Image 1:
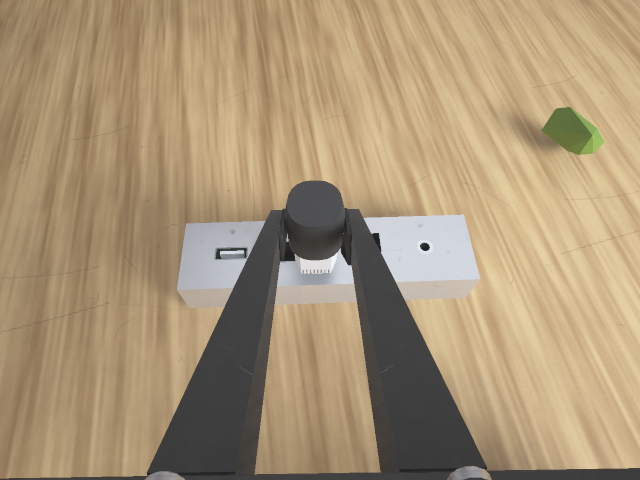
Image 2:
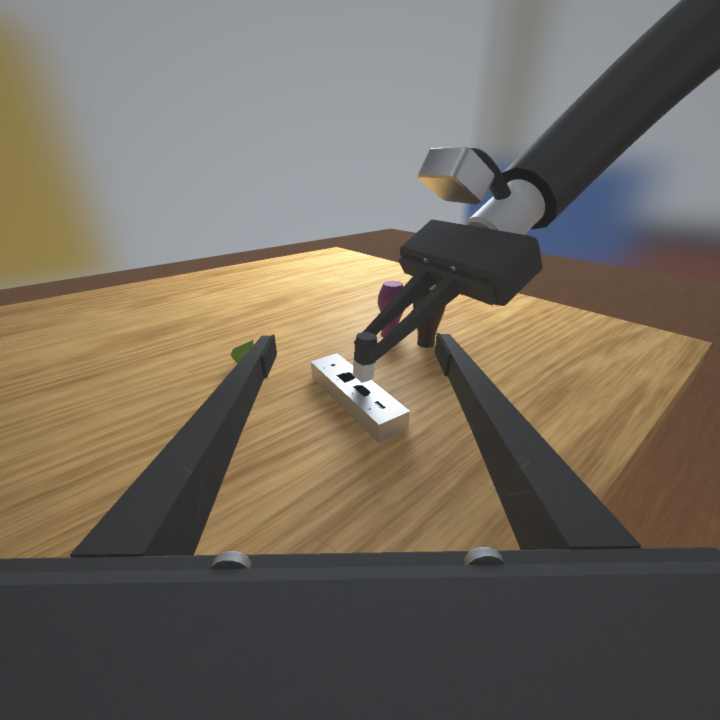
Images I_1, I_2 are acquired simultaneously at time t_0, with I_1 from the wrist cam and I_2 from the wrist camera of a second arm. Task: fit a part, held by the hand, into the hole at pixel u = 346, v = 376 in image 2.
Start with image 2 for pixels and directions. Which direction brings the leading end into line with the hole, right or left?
left
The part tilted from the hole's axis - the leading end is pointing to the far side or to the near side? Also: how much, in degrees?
near side, 2°
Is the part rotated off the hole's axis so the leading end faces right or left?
left
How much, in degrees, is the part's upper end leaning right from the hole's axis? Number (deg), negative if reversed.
4
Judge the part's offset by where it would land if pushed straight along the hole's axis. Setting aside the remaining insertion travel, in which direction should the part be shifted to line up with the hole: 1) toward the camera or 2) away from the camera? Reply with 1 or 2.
2
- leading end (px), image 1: [315, 256]
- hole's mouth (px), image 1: [360, 249]
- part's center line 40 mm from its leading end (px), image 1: [314, 203]
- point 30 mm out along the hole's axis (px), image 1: [368, 206]
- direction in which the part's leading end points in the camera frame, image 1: [0.00, 0.44, 0.90]
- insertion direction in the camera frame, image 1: [0.00, 0.51, 0.86]
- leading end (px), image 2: [363, 377]
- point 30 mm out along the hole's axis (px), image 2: [345, 348]
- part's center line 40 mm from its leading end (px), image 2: [366, 336]
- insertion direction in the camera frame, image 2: [0.01, 0.87, 0.49]
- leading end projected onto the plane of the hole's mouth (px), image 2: [363, 383]
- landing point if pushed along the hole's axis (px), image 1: [315, 264]
